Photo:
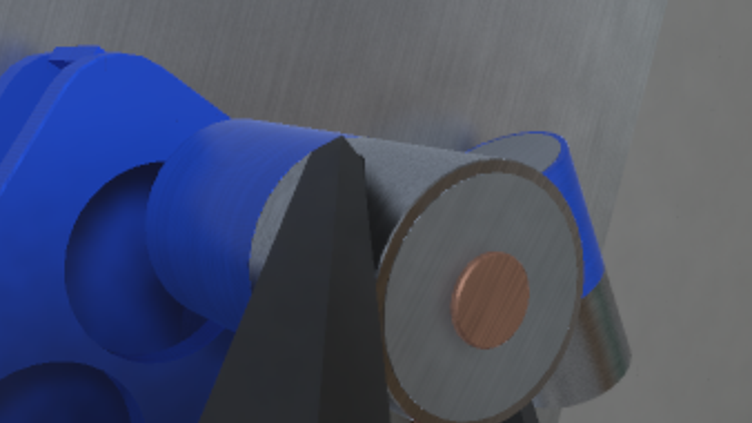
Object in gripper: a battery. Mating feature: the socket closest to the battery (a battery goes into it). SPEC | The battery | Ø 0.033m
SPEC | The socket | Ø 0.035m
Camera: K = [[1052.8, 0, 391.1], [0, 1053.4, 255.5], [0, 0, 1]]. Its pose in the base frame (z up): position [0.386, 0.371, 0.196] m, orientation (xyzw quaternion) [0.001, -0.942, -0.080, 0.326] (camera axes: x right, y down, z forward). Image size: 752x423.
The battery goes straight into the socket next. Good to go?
No. Move the battery 10.5 mm toward the bottom of the picture and 3.0 mm nearer to the camera. Then guide it straight in.

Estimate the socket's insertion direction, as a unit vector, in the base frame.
[0.00, 0.00, -1.00]

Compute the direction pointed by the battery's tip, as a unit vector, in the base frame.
[-0.03, -0.02, -1.00]

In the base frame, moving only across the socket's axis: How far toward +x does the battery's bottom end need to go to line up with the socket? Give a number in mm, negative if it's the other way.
6.0

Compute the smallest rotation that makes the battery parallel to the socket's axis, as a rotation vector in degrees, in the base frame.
[1, -2, 0]

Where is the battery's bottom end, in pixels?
(239, 220)

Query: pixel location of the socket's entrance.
(164, 263)

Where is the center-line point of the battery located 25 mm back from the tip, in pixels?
(322, 246)

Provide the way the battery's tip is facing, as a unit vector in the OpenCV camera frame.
[-0.59, -0.18, 0.79]

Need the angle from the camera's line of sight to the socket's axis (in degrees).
28

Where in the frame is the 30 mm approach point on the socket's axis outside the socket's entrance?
(254, 295)

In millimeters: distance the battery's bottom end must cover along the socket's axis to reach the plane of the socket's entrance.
14.5 mm

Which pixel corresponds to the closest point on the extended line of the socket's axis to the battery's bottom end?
(204, 277)

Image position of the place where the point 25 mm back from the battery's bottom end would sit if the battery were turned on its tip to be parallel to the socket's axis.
(326, 242)

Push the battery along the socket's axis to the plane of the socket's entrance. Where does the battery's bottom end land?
(197, 209)
